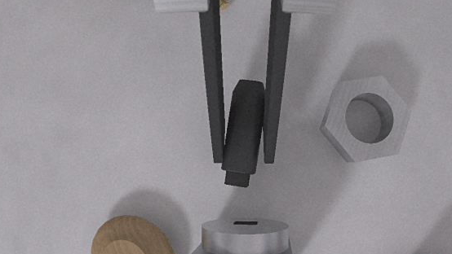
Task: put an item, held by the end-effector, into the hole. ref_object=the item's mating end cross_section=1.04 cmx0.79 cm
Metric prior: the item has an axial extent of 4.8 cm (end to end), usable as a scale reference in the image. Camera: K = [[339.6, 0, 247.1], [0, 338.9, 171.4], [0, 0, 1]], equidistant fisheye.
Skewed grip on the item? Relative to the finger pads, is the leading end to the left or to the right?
left
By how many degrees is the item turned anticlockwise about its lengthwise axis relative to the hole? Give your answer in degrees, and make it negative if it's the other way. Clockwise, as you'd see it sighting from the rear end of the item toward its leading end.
-3
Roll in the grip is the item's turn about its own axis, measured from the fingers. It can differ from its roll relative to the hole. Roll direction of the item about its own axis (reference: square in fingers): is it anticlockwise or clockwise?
clockwise
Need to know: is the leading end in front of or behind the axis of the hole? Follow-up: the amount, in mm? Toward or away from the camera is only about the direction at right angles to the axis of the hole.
Can't tell exactly from this view: somewhere between 6 mm in front and 6 mm behind. I'd look again from closer, or from another side.
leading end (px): (236, 185)
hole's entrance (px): (245, 223)
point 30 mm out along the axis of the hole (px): (246, 159)
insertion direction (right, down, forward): [-0.01, 1.00, 0.03]
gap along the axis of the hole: 18 mm
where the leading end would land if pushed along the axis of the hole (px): (236, 223)
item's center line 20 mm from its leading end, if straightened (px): (236, 141)
